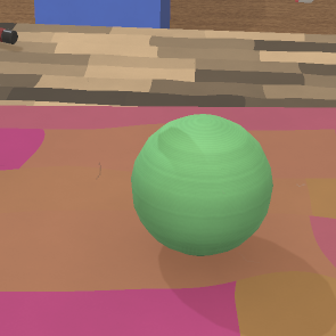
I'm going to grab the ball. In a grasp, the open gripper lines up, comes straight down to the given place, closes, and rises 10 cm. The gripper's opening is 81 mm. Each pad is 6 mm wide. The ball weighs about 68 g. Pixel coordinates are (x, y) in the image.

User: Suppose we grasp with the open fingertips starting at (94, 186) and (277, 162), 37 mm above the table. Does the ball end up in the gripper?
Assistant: Yes.
